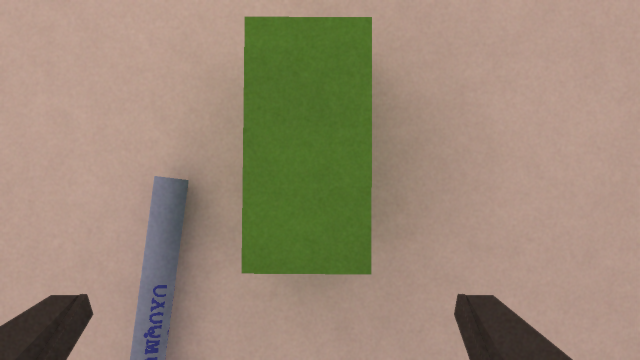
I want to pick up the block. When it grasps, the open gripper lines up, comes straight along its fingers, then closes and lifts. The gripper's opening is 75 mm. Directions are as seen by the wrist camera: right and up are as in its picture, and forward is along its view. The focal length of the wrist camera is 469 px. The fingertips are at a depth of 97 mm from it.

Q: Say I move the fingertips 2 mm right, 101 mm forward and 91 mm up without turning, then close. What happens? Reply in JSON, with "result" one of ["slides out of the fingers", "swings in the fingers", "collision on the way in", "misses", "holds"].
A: {"result": "holds"}
